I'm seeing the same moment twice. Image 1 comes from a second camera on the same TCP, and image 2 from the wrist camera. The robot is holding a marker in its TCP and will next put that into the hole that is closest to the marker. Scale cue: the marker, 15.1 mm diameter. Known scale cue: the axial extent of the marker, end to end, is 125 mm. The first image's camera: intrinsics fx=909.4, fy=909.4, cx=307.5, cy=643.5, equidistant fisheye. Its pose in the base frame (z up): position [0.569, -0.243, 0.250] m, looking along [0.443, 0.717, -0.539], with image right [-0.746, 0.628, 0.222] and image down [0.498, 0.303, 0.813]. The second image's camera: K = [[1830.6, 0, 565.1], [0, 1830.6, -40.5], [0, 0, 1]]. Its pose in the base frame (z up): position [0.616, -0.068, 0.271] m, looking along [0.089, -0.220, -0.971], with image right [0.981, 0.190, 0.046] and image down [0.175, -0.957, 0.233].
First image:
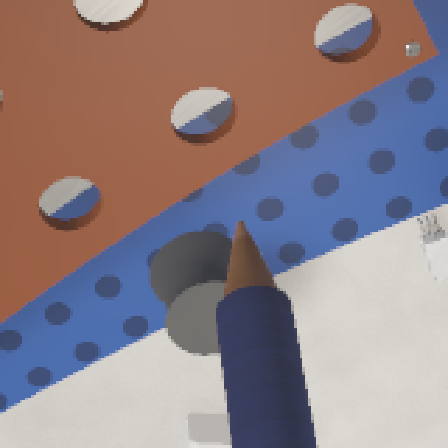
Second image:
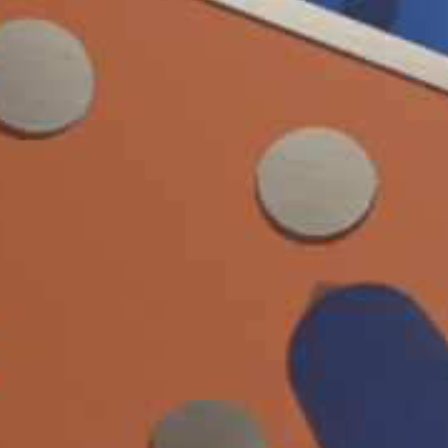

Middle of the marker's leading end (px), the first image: [240, 222]
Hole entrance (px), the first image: [204, 116]
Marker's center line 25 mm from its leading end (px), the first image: [253, 311]
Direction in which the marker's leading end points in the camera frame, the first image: [-0.14, -0.94, 0.30]
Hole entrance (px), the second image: [315, 187]
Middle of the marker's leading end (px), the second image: [319, 286]
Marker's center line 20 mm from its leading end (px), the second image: [353, 342]
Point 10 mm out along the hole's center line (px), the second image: [312, 205]
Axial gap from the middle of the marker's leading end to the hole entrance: 45.6 mm
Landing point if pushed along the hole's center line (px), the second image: [332, 186]
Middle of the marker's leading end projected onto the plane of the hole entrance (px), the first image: [198, 123]
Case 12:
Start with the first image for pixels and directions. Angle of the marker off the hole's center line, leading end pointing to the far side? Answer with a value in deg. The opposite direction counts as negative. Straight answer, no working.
-7.0
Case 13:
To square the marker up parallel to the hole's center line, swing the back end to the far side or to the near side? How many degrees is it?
7.0° to the near side
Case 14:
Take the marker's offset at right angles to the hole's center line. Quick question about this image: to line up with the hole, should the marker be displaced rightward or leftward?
It should be displaced rightward.
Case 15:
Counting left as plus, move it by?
-1.9 mm
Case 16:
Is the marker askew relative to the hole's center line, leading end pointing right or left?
Right
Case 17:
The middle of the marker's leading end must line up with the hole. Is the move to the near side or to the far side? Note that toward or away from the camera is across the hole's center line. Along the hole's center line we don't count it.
Near side
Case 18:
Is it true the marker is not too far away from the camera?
No
